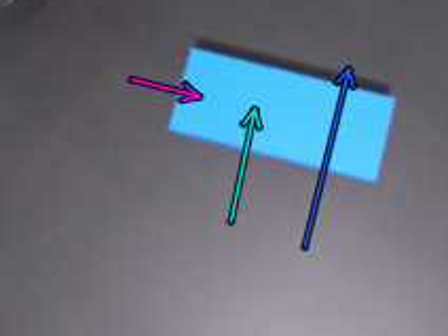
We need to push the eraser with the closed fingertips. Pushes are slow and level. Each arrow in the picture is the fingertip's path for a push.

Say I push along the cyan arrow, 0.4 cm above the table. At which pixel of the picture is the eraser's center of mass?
[283, 116]

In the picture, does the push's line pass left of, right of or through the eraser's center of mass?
Left of it

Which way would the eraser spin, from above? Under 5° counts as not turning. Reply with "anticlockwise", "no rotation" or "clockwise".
clockwise
